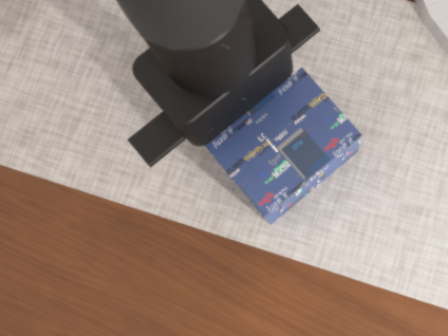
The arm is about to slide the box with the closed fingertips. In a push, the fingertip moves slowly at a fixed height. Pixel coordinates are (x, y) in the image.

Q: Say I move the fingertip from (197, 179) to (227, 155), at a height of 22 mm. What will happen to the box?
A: It slides, and turns clockwise by about 10° (seen from above).
